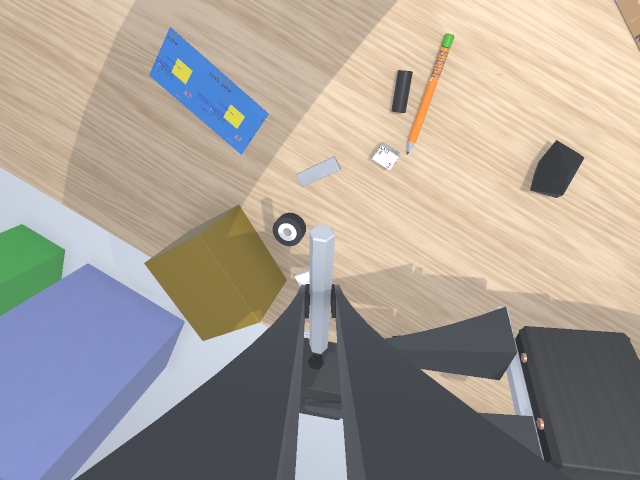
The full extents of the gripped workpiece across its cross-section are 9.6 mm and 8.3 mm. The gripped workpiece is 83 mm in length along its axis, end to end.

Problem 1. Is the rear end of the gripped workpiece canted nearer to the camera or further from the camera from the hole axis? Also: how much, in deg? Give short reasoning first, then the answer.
If it were straight, the gripped workpiece would be seen about 26° from end-on
It's seen about 28° from end-on
Its rear end leans 28 - 26 = 2° further from the camera, so its tip points nearer to the camera
Answer: further, 2°
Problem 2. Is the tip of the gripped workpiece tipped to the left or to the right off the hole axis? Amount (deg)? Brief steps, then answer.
Tip at [318, 346]
50 mm back along its center line: [320, 288]
If it were straight, that would be at [317, 291]
The difference has a component of 2.7 px to the right
At about 2.36 px/mm, that's 2.7 / 2.36 = 1.1 mm
Its rear end leans asin(1.1 / 50) = 1° that way, so its tip points to the left
Answer: left, 1°
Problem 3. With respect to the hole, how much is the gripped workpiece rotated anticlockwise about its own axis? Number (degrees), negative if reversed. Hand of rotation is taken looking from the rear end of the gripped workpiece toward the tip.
-4
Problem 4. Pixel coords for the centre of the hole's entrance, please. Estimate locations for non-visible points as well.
[316, 361]
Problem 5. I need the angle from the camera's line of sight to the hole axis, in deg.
24°
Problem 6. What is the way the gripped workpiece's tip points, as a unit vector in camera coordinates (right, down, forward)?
[-0.02, 0.70, 0.71]
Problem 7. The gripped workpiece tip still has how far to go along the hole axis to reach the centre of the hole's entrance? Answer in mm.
17.0 mm
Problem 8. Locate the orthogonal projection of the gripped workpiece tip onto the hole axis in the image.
[315, 347]
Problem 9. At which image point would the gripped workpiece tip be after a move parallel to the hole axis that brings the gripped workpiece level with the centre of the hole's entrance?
[318, 360]
